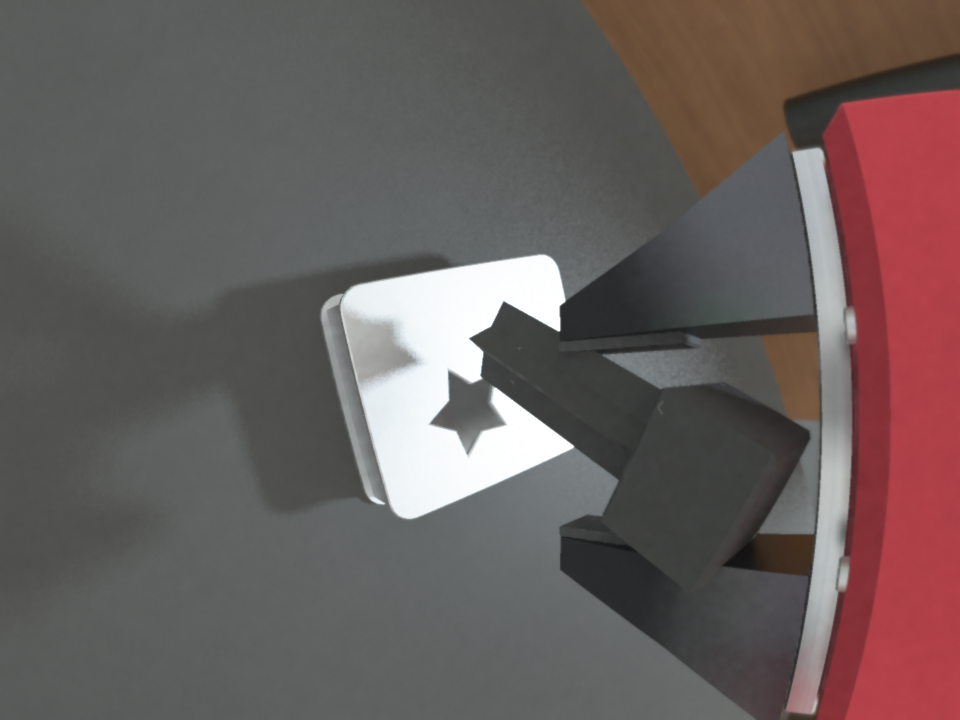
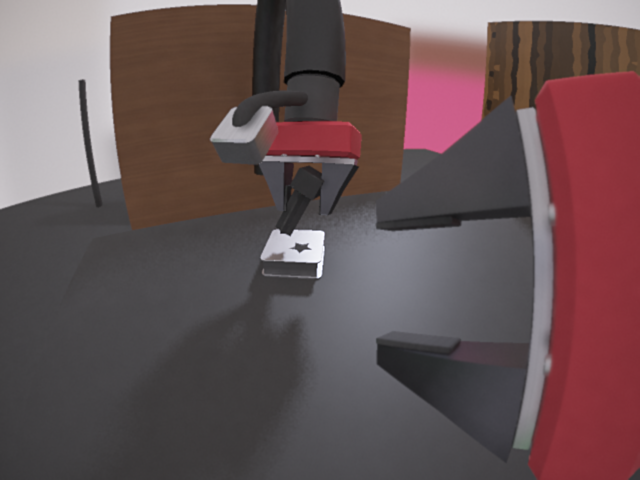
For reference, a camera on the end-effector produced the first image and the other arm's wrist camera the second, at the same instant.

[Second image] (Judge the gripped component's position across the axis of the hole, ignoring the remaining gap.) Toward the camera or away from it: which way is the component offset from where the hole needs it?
Away

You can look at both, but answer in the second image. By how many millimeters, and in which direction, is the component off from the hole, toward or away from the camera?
5.2 mm away from the camera

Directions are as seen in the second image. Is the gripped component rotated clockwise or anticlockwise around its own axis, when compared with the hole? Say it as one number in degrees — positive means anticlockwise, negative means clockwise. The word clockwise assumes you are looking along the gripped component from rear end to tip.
-15

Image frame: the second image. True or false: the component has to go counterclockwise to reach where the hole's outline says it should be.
True.

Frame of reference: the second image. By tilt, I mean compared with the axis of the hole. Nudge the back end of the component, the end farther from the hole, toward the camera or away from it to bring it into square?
Away from it

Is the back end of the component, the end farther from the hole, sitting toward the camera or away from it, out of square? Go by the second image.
Toward the camera

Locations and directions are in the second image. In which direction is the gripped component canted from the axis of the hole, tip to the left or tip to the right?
Left

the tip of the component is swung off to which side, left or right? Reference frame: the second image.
left
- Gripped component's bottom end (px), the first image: (501, 339)
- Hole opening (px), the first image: (470, 409)
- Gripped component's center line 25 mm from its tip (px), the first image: (575, 387)
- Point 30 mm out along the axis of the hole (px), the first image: (541, 417)
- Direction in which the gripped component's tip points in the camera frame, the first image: [-0.59, -0.43, 0.68]
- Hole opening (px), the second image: (300, 247)
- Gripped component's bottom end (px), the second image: (284, 230)
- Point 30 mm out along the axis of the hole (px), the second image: (300, 221)
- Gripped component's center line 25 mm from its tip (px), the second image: (294, 211)
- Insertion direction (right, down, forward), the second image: [-0.02, 0.89, 0.45]
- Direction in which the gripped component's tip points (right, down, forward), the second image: [-0.48, 0.78, 0.40]
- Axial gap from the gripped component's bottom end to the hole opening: 17.4 mm
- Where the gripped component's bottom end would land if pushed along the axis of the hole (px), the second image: (284, 245)
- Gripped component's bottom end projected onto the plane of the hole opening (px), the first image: (463, 343)

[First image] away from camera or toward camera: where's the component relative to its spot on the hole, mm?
toward camera, 2.2 mm

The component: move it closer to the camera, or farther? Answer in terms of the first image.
Farther
